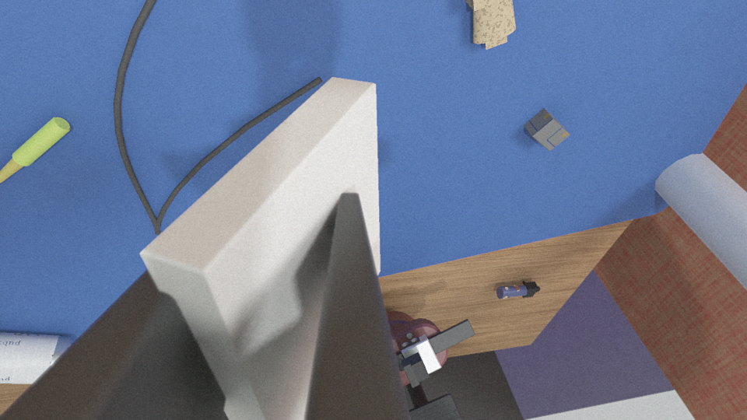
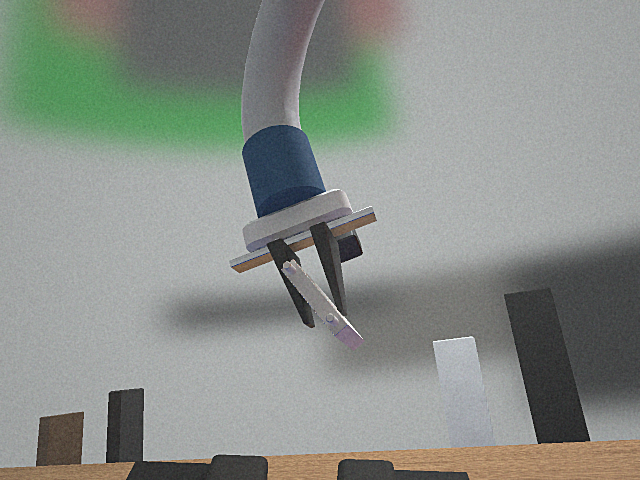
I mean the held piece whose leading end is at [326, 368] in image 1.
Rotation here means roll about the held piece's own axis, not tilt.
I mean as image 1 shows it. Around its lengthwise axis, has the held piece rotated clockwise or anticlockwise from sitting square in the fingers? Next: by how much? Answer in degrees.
22 deg clockwise
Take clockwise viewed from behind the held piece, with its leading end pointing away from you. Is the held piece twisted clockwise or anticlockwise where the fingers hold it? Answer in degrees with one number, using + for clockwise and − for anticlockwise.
+22
